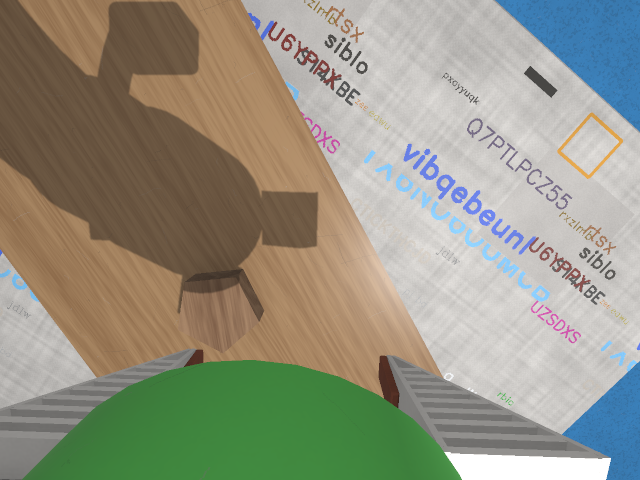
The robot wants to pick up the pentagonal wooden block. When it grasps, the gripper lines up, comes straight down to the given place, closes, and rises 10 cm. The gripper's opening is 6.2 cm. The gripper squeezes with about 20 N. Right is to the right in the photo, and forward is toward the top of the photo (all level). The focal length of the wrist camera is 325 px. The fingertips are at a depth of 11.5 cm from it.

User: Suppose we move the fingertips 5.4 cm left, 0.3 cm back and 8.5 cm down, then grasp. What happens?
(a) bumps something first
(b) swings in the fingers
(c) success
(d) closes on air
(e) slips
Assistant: c

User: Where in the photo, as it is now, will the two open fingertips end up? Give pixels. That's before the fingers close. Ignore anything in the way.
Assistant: (167, 287) and (267, 290)

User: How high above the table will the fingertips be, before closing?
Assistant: 1.4 cm

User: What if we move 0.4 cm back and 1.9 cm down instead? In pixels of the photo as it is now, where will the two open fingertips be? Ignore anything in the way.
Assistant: (220, 344) and (370, 348)

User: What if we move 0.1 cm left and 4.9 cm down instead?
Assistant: (238, 306) and (361, 309)

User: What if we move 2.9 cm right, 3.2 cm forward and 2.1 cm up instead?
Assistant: (274, 295) and (503, 302)

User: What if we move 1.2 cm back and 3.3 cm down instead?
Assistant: (231, 344) and (366, 348)
